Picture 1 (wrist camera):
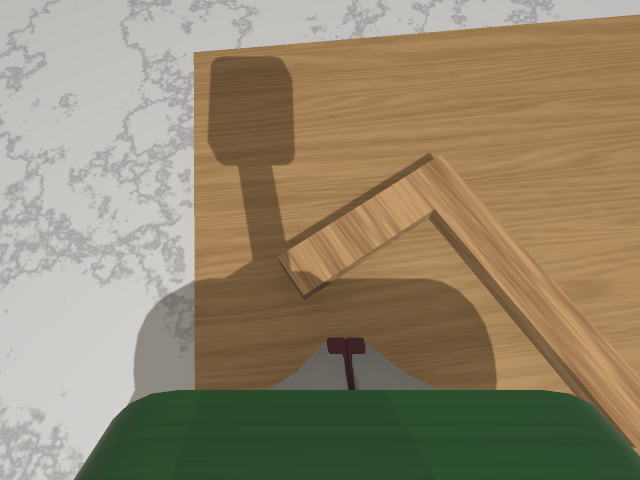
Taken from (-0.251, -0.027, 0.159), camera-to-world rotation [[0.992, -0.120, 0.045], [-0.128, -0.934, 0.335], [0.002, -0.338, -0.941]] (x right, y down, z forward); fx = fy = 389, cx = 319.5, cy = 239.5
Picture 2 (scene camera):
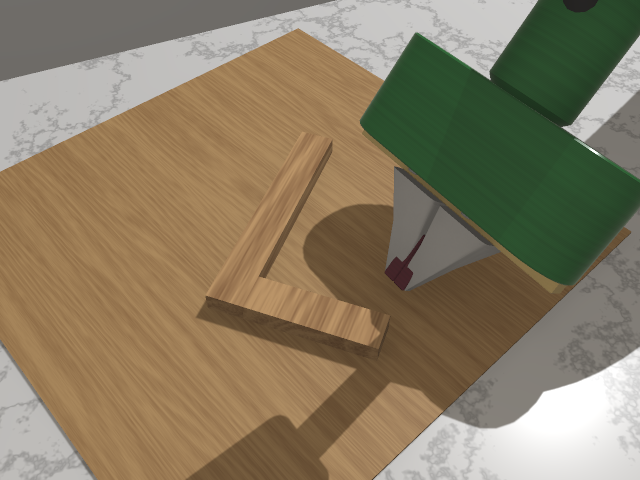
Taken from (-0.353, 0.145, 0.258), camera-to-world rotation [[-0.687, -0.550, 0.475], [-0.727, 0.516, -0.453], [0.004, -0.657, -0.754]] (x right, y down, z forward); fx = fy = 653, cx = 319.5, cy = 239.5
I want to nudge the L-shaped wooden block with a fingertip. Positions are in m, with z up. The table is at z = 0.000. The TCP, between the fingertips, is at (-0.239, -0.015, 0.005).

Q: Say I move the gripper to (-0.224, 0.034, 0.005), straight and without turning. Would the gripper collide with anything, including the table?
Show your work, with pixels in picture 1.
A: Path of the gripper's tip: (345, 344) to (362, 222)
Height above the table: 0.005 m to 0.005 m
After 0.026 m, a finger hits the L-shaped wooden block at (338, 272).
Answer: Yes

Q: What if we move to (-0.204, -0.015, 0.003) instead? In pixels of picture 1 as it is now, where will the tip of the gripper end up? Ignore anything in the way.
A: (432, 333)

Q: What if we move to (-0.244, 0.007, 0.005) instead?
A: (323, 288)

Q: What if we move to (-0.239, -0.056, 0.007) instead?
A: (363, 464)

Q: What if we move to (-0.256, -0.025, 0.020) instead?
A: (302, 375)
